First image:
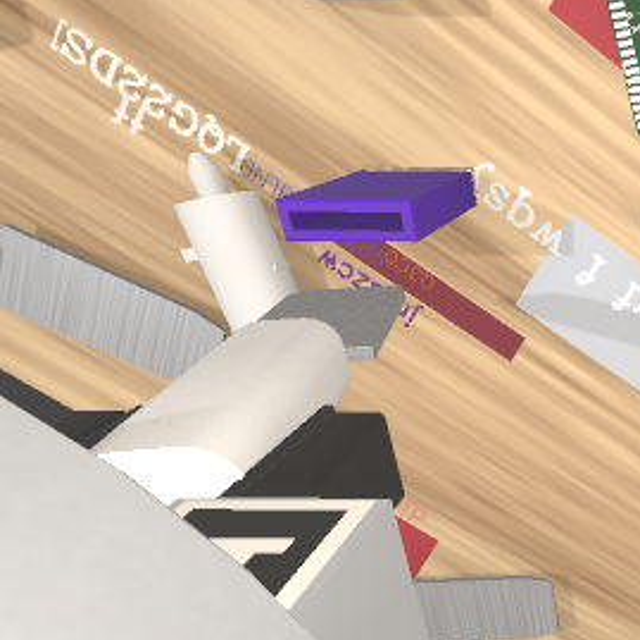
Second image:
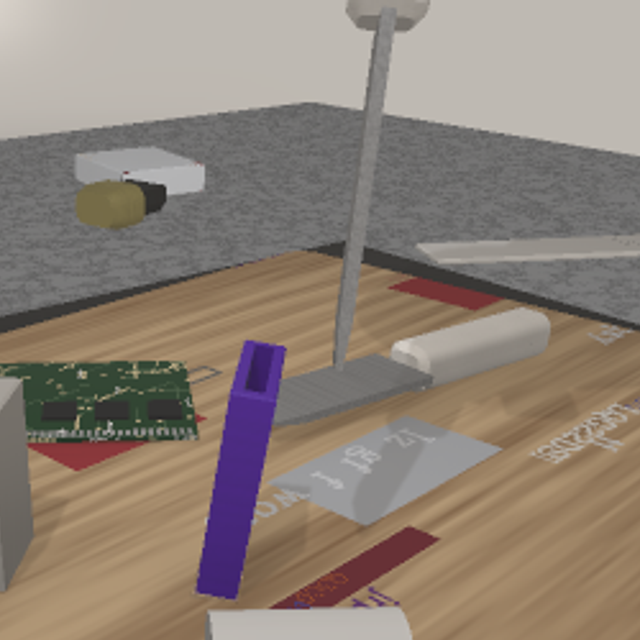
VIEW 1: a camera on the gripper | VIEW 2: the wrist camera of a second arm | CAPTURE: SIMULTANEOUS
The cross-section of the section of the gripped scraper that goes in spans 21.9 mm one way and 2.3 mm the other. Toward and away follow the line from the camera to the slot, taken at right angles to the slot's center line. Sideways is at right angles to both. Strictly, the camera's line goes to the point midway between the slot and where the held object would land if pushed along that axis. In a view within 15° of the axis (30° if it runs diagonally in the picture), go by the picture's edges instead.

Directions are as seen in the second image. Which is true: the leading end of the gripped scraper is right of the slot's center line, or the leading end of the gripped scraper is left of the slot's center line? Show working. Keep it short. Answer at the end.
Tip at [337, 366], slot at [260, 367]
Gap along the axis ≈ 3.1 mm
Pushed straight in, it lands at [333, 381]
Its miss has a component of 74.8 px right
Scale that way ≈ 5.44 px/mm
Offset = 74.8 / 5.44 = 13.7 mm
Answer: Right

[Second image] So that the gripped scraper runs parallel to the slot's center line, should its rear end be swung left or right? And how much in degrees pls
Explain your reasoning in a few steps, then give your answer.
Tip at [337, 366]
50 mm back along its center line: [379, 58]
If it were straight, that would be at [409, 57]
The difference has a component of 26.8 px left
At about 6.3 px/mm, that's 26.8 / 6.3 = 4.3 mm
Its rear end leans asin(4.3 / 50) = 5° that way, so its tip points right
Answer: 5° right

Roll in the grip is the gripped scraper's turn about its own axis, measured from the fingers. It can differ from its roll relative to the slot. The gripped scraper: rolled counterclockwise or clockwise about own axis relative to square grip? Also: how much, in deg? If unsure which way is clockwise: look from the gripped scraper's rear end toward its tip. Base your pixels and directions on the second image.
1° counterclockwise

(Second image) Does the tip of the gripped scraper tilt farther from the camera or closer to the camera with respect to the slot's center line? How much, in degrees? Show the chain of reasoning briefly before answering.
If it were straight, the gripped scraper would be seen about 70° from end-on
It's seen about 86° from end-on
Its rear end leans 86 - 70 = 16° farther from the camera, so its tip points closer to the camera
Answer: 16° closer

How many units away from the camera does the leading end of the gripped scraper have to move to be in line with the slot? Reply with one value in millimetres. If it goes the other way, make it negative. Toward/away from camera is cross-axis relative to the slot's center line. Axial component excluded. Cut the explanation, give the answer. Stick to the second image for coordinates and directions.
0.2

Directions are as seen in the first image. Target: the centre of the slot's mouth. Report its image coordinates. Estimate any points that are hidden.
[346, 221]

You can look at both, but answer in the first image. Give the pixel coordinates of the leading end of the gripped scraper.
[354, 290]

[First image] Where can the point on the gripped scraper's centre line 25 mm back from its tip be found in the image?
[332, 315]

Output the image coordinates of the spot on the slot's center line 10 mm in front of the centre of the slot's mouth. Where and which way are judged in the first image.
[324, 231]

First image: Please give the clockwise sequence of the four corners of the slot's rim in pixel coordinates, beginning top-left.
[287, 211], [400, 212], [404, 231], [292, 230]

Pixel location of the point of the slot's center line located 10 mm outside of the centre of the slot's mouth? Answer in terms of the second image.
[270, 314]

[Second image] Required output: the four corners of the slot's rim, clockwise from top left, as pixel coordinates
[255, 344], [274, 347], [265, 393], [243, 389]

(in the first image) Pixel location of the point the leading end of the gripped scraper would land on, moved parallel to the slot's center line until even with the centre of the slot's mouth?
[360, 286]
